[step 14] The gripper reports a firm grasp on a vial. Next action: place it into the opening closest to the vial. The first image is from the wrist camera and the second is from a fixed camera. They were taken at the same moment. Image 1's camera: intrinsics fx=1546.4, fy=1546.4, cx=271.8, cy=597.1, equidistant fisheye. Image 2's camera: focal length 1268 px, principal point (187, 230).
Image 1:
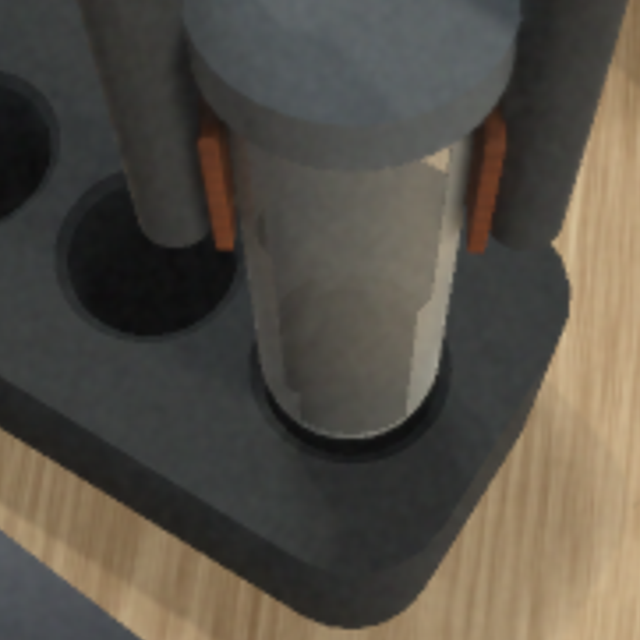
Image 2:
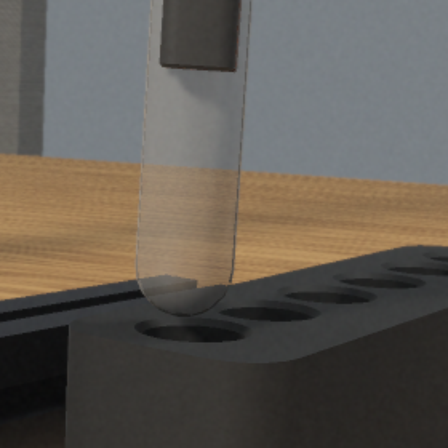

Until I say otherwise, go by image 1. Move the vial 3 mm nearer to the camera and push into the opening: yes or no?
No. That move goes the wrong way. Move the vial 3 mm further from the camera. Then slide it straight in.
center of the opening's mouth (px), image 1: (350, 366)
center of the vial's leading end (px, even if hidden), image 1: (349, 379)
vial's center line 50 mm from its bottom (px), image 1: (350, 174)
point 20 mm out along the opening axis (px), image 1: (352, 302)
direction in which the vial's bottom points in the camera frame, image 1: [0.04, 0.21, 0.98]
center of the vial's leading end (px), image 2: (181, 315)
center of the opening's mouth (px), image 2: (193, 329)
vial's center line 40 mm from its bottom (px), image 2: (194, 111)
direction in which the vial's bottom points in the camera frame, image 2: [-0.06, 0.99, 0.12]
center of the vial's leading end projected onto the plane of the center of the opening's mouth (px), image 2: (180, 328)
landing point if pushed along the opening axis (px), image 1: (348, 387)
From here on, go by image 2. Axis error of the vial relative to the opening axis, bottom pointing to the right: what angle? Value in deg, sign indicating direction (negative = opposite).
-1
